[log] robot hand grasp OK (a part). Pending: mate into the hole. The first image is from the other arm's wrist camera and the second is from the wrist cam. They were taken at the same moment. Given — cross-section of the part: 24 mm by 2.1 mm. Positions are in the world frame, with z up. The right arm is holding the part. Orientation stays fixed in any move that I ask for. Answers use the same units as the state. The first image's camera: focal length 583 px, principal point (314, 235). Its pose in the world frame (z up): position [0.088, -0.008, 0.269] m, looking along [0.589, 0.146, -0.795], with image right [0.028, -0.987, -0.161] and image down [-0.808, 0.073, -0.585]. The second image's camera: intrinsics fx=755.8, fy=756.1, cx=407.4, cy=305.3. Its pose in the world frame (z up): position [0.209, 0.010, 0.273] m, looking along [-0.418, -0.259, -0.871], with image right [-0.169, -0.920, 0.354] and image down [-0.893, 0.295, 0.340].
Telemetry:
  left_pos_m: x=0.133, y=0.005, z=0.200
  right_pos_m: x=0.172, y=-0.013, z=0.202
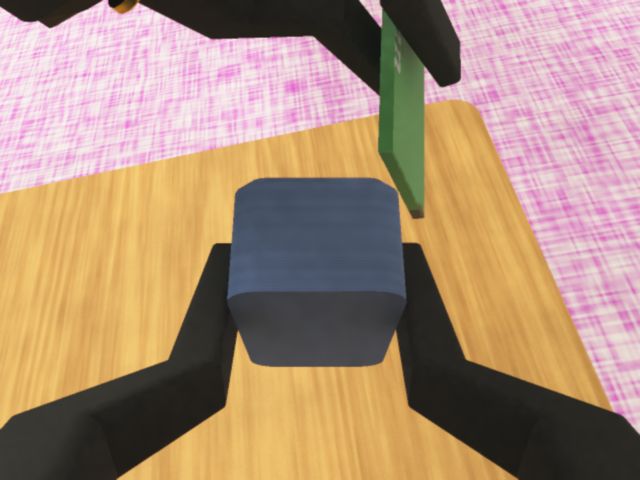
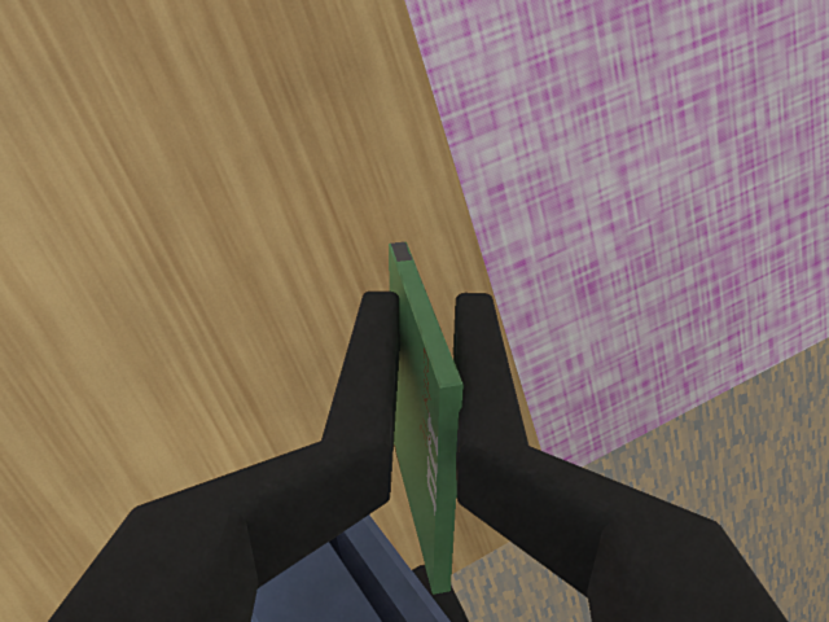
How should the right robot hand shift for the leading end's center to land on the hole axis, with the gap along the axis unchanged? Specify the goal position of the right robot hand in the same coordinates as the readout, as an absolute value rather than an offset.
x=0.172, y=-0.004, z=0.203
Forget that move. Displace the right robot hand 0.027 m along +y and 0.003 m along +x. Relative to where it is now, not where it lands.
x=0.003, y=0.027, z=0.000
